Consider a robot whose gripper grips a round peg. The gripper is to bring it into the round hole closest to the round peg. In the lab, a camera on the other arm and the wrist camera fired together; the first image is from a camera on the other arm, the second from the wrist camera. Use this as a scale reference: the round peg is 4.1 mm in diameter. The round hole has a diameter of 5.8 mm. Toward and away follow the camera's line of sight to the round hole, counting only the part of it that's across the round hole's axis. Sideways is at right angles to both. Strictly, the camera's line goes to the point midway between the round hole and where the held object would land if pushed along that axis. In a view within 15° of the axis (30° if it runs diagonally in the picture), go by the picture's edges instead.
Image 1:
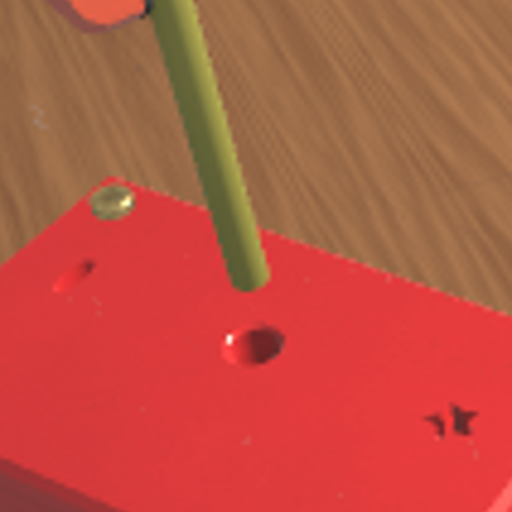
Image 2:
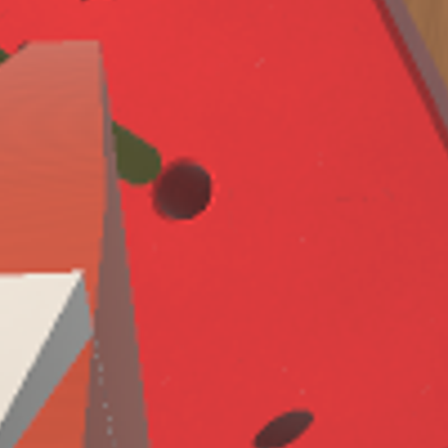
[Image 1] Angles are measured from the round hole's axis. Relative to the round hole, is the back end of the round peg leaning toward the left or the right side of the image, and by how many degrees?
Toward the left side, 2 degrees

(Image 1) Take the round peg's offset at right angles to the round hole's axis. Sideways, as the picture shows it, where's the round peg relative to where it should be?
Too far right

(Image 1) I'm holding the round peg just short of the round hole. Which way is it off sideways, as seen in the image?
Right.

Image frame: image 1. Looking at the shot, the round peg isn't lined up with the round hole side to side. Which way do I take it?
Left
